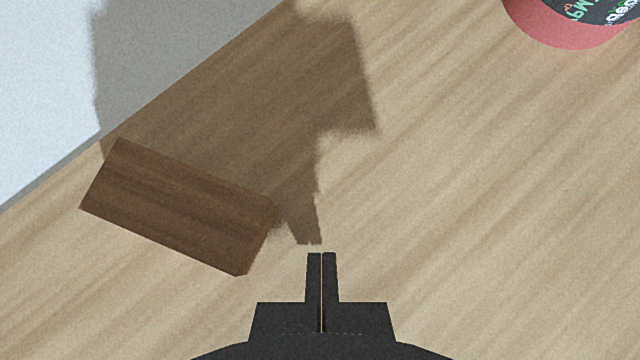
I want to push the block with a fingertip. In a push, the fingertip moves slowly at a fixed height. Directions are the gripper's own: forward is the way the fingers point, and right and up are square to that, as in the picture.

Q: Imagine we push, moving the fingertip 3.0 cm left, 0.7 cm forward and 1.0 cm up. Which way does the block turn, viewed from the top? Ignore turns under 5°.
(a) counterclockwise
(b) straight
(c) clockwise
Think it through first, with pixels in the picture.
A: The push goes from (321, 265) to (230, 226).
In the picture, it goes mostly left.
The center of mass is at (187, 208).
The push's line passes through the center of mass.
Pushing left, through the center of mass, slides it with almost no turn.
Answer: b
